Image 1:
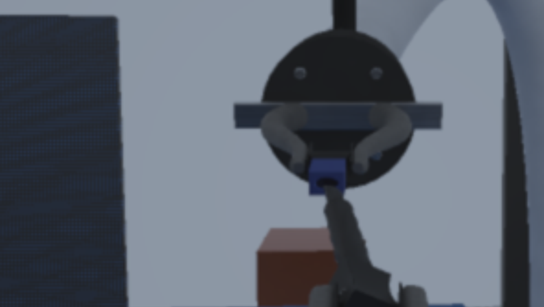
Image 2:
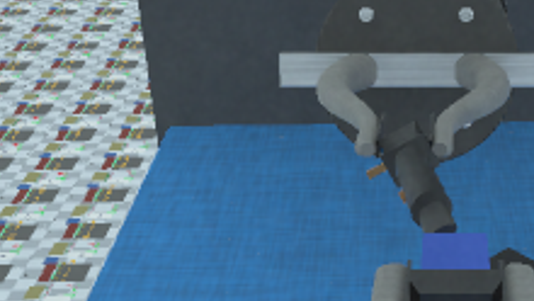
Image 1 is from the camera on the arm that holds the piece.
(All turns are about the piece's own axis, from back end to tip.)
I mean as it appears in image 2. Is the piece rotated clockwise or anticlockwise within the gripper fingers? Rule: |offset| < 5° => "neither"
anticlockwise

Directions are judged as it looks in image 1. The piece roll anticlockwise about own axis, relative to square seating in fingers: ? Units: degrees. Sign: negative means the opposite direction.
-28

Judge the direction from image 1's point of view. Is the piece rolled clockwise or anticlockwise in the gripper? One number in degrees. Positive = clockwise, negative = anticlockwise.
+28

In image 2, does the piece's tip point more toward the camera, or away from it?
toward
